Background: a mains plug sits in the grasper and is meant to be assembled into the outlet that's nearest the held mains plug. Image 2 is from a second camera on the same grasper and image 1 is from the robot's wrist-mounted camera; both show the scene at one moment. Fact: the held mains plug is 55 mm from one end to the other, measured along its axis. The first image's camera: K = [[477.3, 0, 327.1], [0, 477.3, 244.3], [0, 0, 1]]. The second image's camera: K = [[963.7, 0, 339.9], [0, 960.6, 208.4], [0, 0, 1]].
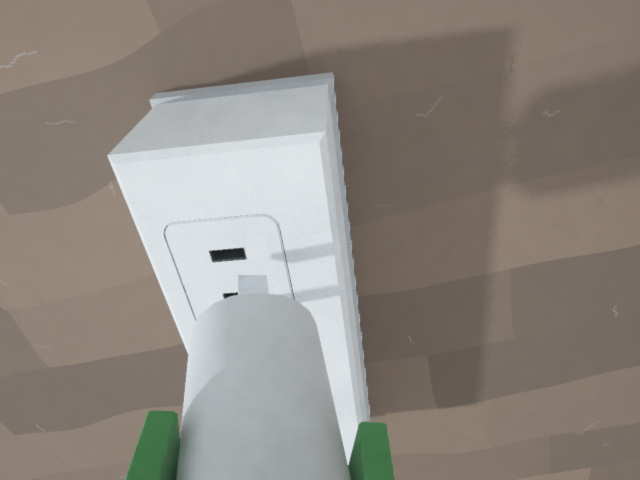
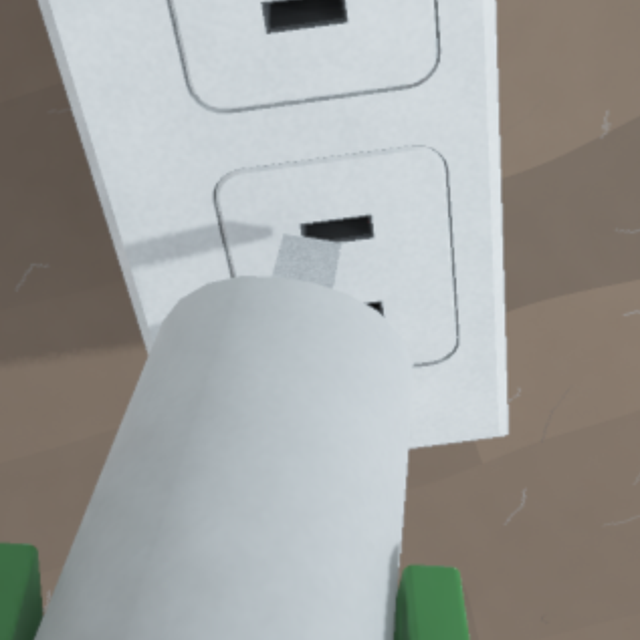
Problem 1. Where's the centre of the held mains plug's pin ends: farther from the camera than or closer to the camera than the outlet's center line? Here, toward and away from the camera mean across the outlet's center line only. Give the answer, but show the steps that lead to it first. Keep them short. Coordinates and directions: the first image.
The first image: leading end at [251, 299], outlet at [234, 276]
The second image: leading end at [306, 286], outlet at [343, 274]
Let g be the gap along the axis, d the offset away from the first image's camera, and s the offset to the right in the first image
s ≈ 5.0 mm
In the first image it looks 3.9 mm out along the axis: 0.64 g + 0.77 d - 0.03 s = 3.9
In the second image it looks 0.8 mm out along the axis: 0.61 g - 0.73 d - 0.29 s = 0.8
Solving: g = 5.0 mm, d = 1.1 mm
Final answer: farther
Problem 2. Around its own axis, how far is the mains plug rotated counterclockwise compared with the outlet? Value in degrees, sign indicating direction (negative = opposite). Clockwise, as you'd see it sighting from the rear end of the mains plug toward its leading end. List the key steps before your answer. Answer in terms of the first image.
Across its leading end, its midline runs from [237, 299] to [265, 299]
Matched to the outlet, that would run from [237, 302] to [264, 296]
So it's rolled about 14° clockwise
Final answer: -14
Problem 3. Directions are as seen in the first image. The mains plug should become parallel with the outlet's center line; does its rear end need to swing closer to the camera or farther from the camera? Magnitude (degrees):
4° farther
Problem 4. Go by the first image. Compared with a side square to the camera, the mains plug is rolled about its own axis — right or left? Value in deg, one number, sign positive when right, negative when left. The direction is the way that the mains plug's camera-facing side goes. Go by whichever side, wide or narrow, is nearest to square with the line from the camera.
+4
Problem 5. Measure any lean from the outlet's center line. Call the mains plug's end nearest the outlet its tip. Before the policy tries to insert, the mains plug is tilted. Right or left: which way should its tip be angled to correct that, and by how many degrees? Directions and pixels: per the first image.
Right, 10 degrees
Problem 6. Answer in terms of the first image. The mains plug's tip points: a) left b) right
a
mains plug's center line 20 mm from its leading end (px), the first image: [255, 364]
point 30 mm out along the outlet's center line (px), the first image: [205, 378]
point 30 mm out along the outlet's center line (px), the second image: [366, 475]
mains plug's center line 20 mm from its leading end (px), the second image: [275, 421]
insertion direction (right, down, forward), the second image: [-0.07, -0.55, 0.83]
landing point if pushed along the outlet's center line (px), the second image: [304, 259]
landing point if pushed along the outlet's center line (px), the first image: [254, 285]
